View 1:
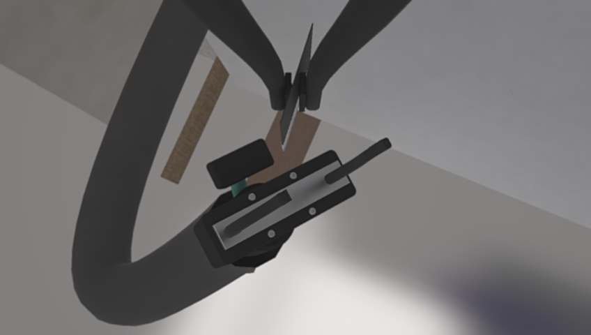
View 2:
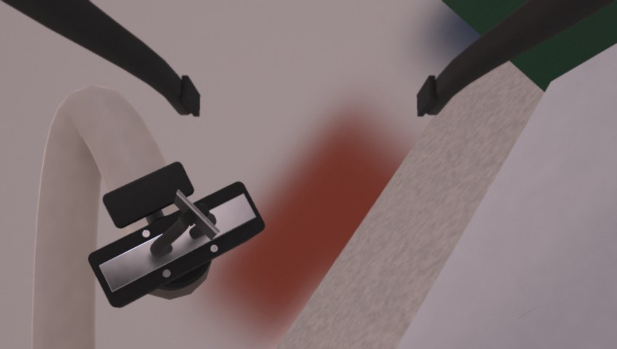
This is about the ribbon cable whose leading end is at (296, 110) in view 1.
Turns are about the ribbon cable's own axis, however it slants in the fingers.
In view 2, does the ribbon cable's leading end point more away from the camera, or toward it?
toward

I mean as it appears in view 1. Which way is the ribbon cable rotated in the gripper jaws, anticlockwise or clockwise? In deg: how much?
clockwise, 17.4°

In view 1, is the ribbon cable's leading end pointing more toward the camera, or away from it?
away

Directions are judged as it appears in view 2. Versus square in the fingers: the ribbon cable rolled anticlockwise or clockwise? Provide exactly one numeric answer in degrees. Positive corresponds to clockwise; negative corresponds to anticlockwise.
-17.4
